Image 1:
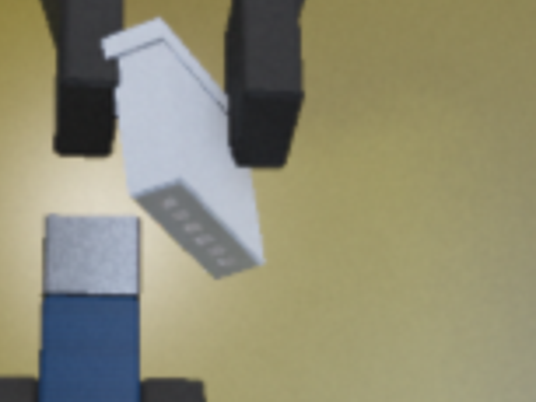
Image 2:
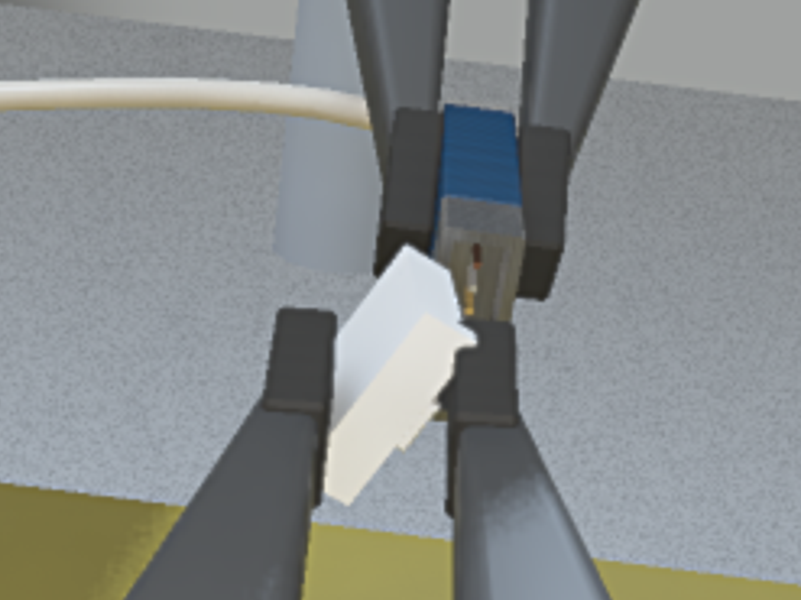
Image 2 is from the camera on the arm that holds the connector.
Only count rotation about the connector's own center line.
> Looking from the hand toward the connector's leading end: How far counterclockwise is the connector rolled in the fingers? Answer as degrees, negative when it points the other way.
-31.9

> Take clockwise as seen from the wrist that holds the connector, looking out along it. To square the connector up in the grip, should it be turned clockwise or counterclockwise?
counterclockwise

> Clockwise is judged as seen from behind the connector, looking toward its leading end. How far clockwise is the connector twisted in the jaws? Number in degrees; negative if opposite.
31.9
